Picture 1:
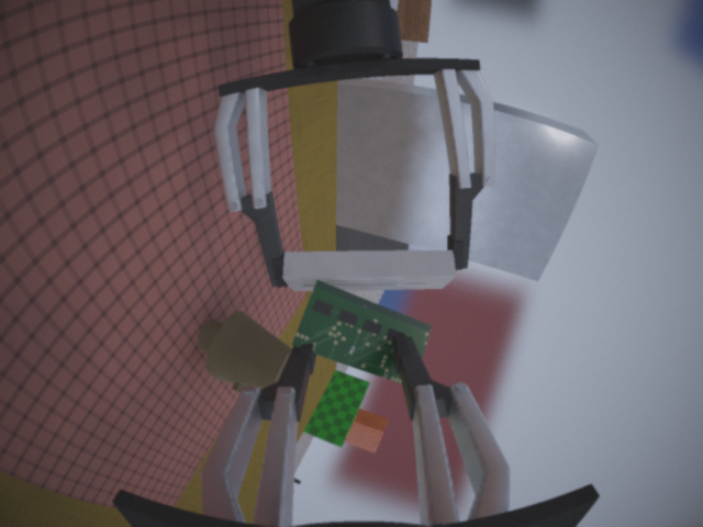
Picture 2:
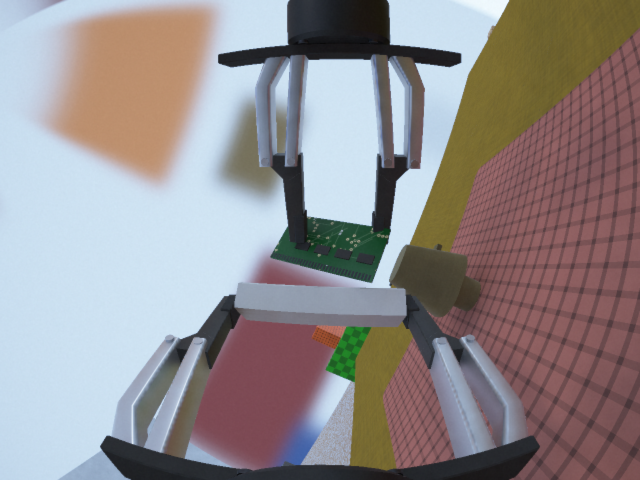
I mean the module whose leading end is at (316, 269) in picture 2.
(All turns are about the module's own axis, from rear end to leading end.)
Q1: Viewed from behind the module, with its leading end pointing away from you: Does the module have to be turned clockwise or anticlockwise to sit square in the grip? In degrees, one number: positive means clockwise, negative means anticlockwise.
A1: -16
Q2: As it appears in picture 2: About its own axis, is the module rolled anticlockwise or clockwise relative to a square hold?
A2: Anticlockwise
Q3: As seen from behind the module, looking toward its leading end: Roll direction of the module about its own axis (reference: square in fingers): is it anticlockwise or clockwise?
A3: Clockwise
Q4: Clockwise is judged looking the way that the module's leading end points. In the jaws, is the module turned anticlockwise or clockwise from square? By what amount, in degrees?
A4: Clockwise, 16 deg
